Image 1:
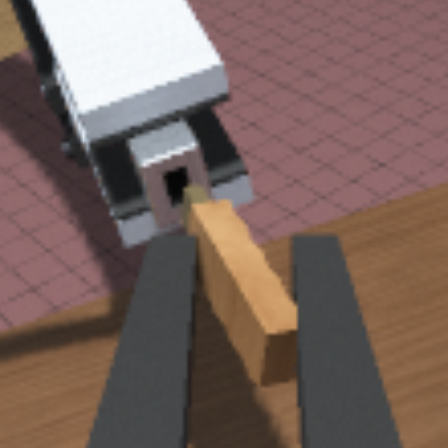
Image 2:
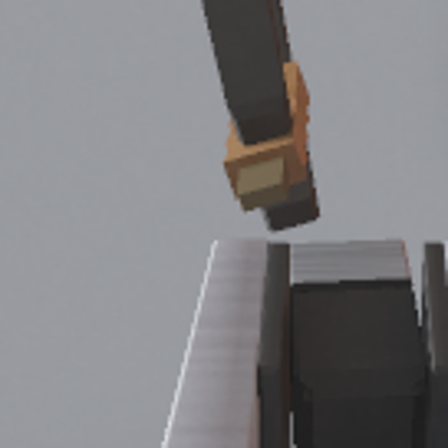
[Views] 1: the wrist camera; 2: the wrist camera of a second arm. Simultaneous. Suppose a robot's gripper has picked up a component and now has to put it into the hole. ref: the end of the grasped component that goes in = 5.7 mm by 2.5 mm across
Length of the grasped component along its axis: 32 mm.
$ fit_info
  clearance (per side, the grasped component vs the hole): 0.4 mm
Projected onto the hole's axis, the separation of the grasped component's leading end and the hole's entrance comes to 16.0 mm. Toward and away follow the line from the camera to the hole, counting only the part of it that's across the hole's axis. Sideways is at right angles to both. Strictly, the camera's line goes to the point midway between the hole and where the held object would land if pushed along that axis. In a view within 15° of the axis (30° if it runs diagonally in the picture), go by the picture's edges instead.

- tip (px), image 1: [190, 201]
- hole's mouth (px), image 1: [179, 187]
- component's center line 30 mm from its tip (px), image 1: [275, 345]
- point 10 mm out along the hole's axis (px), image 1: [197, 223]
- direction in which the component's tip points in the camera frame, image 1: [-0.37, -0.55, 0.75]
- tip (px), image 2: [262, 197]
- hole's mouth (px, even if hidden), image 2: [345, 278]
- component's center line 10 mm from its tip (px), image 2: [266, 158]
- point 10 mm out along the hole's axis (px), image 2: [339, 228]
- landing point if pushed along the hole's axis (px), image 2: [264, 275]
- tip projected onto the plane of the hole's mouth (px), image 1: [160, 144]
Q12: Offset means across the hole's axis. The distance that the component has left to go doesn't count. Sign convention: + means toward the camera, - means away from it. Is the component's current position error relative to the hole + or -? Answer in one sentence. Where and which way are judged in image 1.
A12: The error is +.
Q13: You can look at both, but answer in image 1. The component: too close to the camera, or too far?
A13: Too close
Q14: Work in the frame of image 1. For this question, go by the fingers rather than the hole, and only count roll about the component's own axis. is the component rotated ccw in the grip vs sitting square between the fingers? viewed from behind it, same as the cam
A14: no
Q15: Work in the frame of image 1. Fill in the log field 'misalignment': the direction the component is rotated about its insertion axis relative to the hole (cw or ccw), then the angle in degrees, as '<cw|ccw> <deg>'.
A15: cw 17
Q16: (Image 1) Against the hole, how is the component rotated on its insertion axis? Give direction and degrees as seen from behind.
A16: Clockwise 17°
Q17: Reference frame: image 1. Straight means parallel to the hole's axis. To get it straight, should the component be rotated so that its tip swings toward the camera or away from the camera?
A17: Away from the camera
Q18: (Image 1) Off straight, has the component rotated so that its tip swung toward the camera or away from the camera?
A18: Toward the camera
